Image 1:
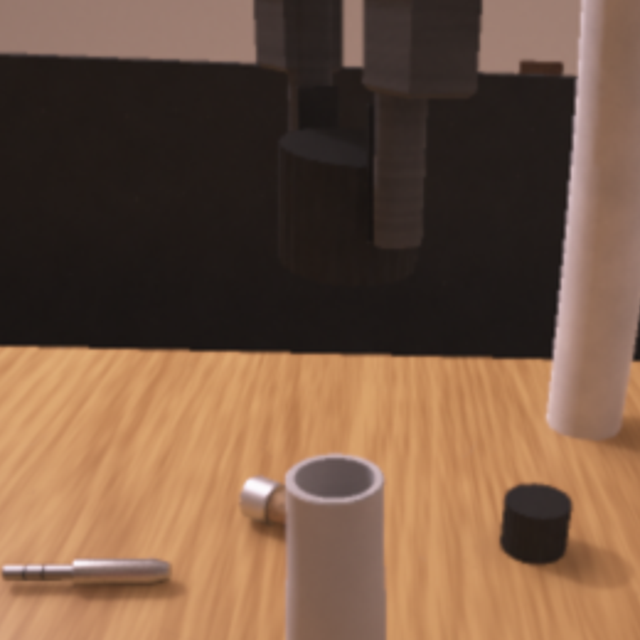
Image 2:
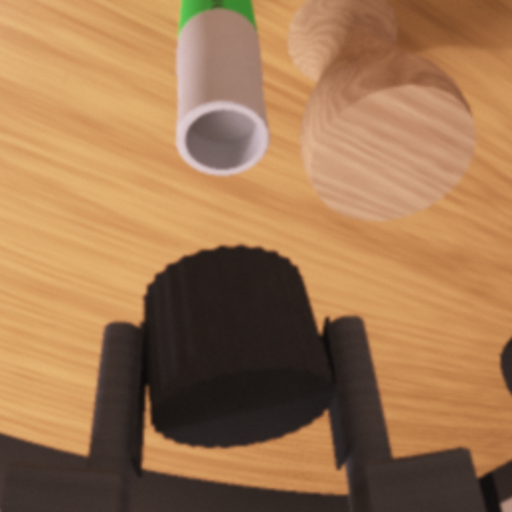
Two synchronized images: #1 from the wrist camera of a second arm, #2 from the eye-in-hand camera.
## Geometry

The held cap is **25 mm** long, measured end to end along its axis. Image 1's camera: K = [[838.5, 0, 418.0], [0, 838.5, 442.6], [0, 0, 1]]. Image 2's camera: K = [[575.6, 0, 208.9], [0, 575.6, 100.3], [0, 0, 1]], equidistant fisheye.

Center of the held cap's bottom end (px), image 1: (347, 259)
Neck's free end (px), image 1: (335, 477)
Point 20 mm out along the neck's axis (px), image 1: (334, 406)
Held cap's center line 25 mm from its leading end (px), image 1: (353, 147)
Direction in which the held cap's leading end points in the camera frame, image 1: [-0.09, 0.83, 0.55]
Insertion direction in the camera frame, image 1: [-0.04, 0.88, 0.47]
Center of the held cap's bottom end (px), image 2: (224, 298)
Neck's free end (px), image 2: (223, 140)
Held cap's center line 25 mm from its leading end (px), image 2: (244, 412)
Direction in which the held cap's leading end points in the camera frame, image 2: [-0.12, -0.55, 0.83]
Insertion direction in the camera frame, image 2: [-0.01, -0.55, 0.83]
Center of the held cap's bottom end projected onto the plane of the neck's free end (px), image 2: (217, 128)
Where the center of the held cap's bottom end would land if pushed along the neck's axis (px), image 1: (347, 471)
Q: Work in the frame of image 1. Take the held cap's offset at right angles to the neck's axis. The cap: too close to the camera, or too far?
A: Too far
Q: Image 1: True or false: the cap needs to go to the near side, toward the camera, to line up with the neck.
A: True
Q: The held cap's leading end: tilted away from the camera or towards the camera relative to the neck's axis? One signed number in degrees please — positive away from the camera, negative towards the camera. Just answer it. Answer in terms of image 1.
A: 6
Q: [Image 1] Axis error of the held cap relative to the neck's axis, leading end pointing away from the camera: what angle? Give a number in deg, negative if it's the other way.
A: 6
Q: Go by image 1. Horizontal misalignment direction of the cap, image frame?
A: right
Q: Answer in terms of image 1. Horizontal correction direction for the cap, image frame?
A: left
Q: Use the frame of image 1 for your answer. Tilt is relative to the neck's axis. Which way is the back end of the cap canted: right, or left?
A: It's canted right.
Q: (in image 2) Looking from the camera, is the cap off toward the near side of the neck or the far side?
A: Near side
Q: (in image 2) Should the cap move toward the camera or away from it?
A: away
